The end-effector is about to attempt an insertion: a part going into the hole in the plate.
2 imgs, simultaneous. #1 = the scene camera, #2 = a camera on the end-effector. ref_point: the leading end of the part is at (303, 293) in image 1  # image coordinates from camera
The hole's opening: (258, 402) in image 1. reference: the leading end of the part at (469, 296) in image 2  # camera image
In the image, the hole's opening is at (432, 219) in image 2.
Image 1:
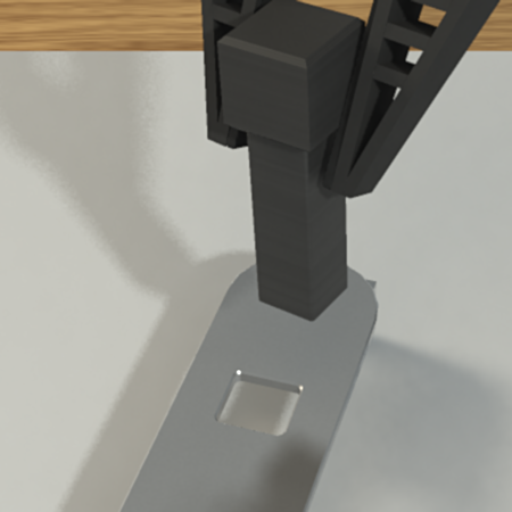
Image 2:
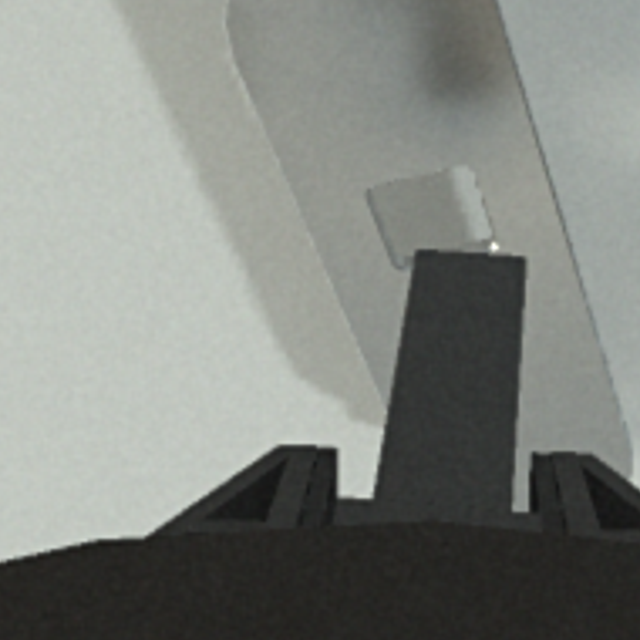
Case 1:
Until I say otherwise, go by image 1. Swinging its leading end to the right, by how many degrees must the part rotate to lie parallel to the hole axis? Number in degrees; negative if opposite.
-3
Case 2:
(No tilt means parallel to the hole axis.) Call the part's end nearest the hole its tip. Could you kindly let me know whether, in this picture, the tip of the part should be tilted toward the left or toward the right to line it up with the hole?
The tip should be tilted toward the left.
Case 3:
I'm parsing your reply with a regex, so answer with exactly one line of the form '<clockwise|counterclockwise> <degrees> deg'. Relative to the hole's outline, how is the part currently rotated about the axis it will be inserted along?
clockwise 17 deg
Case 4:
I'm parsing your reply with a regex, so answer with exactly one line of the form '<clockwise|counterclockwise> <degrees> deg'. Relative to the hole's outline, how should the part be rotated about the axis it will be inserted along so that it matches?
counterclockwise 17 deg
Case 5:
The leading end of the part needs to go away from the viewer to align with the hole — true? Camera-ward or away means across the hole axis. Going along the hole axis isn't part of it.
no
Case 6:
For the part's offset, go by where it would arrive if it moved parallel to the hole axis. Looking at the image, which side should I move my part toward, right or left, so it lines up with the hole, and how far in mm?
Left, 8.7 mm
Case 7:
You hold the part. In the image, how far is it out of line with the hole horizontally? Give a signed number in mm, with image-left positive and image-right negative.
-8.7 mm
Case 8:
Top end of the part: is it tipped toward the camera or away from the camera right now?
away
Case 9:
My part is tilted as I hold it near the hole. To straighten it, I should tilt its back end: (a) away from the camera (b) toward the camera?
b
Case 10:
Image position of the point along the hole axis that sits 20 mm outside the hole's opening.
(258, 332)
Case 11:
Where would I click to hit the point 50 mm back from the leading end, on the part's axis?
(293, 66)
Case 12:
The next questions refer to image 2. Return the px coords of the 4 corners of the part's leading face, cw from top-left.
(414, 248), (527, 256), (522, 343), (413, 335)
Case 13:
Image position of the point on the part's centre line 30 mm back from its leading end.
(447, 488)
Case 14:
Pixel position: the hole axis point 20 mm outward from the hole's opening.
(429, 318)
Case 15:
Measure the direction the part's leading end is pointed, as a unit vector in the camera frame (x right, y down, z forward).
[0.11, -0.55, 0.83]
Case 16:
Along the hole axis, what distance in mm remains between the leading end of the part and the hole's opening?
26.1 mm
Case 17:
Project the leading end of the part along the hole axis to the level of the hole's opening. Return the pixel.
(468, 167)
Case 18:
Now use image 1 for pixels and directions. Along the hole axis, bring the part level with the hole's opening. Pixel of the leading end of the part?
(301, 385)
